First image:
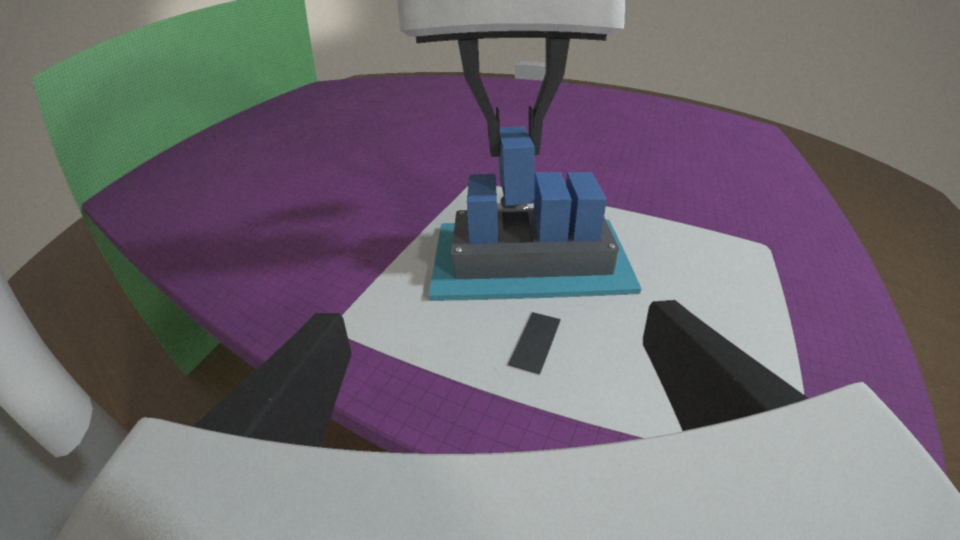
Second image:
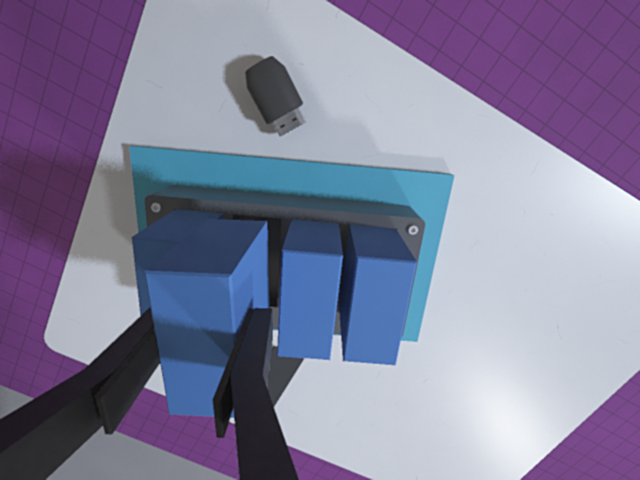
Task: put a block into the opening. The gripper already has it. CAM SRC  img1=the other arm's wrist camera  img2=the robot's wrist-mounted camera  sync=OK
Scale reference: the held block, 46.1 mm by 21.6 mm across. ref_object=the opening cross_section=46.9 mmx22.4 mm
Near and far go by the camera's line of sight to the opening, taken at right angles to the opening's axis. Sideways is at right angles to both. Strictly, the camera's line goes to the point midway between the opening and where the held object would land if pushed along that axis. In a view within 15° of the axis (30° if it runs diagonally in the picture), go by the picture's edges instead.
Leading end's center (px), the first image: (516, 190)
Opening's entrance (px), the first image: (516, 226)
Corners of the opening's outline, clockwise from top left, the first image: (501, 212), (527, 211), (533, 242), (504, 243)
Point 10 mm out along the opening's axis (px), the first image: (516, 215)
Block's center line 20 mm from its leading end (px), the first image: (515, 167)
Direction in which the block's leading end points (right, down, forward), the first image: [0.07, 0.78, 0.63]
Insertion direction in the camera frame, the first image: [0.04, 0.78, 0.63]
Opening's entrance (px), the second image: (256, 263)
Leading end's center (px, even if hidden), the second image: (241, 276)
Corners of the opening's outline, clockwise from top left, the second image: (232, 214), (281, 218), (277, 307), (232, 303)
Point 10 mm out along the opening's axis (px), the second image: (251, 272)
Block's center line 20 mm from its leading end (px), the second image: (226, 302)
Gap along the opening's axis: 28.6 mm
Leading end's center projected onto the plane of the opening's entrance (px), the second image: (255, 249)
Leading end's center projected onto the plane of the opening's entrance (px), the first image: (515, 221)
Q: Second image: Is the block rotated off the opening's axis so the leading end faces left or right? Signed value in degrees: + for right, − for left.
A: 2
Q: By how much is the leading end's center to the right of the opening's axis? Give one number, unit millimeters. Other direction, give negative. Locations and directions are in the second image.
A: -3.1
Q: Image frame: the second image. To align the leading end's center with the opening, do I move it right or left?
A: Right
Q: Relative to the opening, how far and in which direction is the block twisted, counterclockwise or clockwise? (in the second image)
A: It's twisted 3° counterclockwise.
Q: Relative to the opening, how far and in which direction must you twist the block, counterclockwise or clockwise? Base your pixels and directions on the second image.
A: Twist it 3° clockwise.
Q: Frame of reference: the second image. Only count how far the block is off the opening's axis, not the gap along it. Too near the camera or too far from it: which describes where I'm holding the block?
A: Too near the camera.
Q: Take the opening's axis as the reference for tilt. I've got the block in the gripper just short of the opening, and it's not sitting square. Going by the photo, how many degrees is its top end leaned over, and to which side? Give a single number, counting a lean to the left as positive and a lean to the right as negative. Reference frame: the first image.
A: 2°
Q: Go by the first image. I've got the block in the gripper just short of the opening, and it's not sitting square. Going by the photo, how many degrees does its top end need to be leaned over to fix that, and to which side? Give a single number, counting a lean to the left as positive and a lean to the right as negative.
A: -2°
